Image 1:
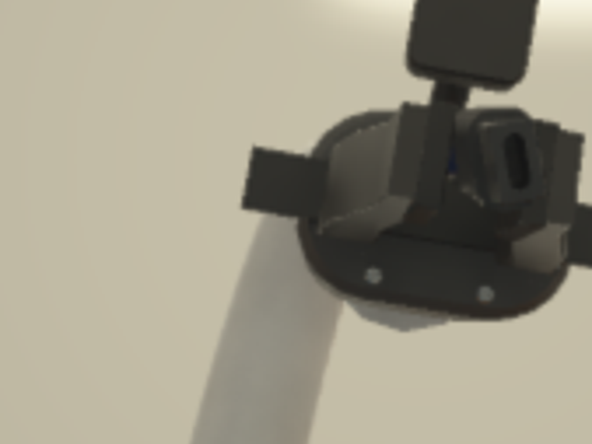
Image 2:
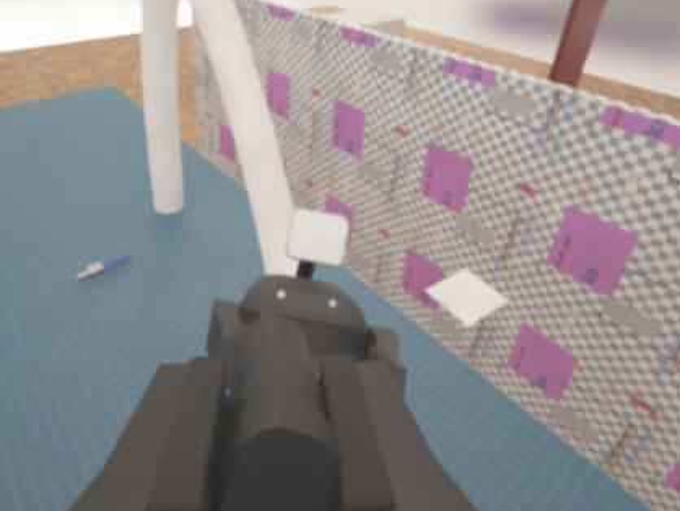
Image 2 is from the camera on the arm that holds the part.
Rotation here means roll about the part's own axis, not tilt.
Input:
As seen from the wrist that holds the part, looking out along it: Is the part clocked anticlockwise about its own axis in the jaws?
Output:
no

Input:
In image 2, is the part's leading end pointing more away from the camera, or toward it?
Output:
away
